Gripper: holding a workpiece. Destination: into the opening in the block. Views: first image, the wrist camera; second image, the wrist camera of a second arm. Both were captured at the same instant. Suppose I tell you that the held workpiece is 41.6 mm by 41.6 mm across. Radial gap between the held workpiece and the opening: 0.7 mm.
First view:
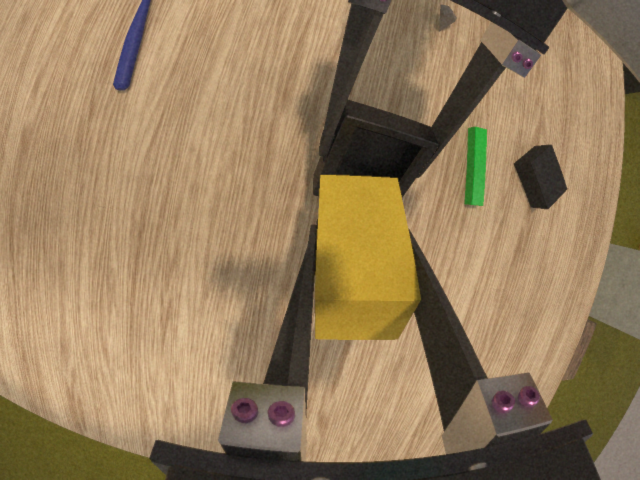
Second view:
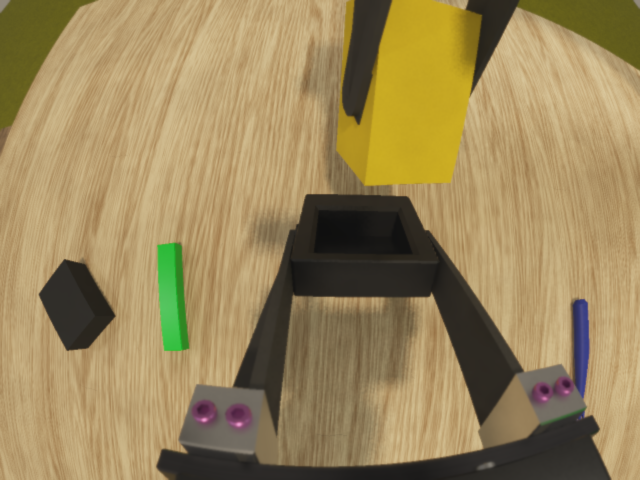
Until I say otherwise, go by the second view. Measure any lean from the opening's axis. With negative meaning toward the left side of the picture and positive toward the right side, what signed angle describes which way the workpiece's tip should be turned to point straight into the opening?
+4°

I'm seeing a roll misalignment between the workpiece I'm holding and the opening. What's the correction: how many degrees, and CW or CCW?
16° CW

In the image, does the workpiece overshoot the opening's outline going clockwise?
No.

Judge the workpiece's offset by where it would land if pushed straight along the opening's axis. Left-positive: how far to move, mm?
11.6 mm

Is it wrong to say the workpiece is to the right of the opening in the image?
No

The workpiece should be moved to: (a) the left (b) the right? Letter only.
a

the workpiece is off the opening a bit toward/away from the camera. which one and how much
away, 11.3 mm

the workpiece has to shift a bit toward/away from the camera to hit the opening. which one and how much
toward, 11.3 mm

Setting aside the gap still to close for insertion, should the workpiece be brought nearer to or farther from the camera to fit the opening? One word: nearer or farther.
nearer

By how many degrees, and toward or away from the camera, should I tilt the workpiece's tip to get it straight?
4 degrees, toward the camera.

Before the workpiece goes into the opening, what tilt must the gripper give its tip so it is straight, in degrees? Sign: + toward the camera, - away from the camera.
+4°

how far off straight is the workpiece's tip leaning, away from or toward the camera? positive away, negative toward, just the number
+4°
